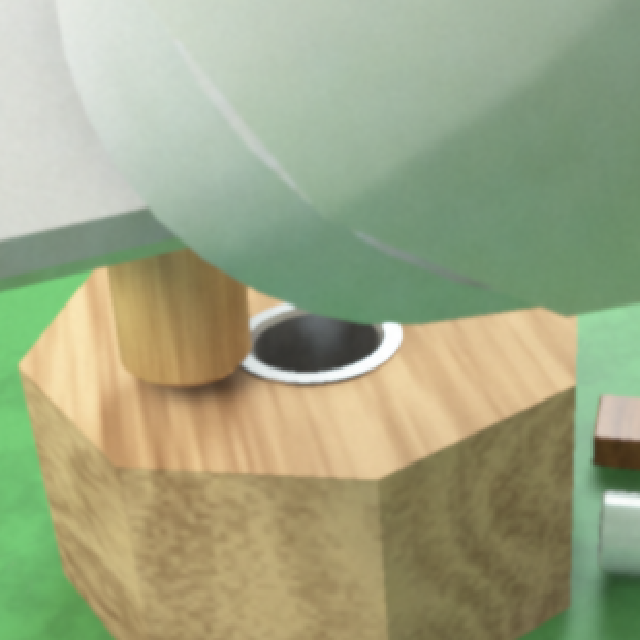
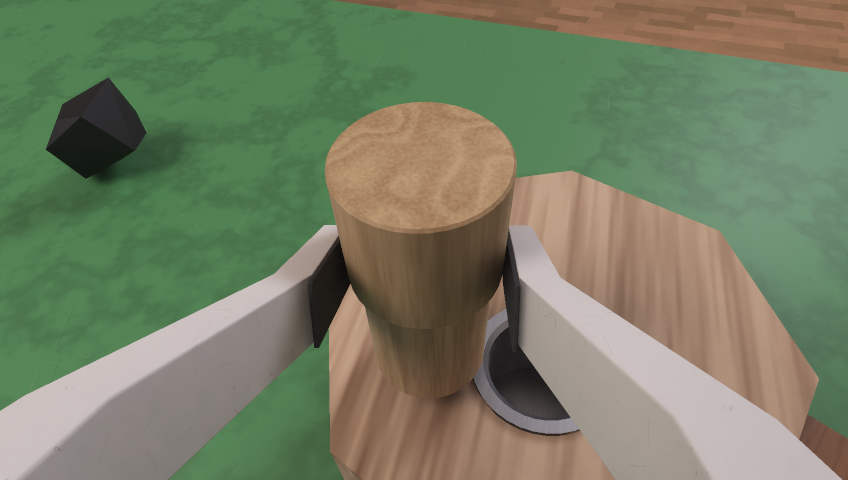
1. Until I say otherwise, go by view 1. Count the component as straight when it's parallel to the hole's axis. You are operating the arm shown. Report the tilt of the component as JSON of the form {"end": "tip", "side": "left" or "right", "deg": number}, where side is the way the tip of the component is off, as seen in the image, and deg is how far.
{"end": "tip", "side": "left", "deg": 2}

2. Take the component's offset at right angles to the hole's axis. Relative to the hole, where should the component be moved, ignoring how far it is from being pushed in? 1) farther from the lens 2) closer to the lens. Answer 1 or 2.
1

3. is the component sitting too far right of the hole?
no
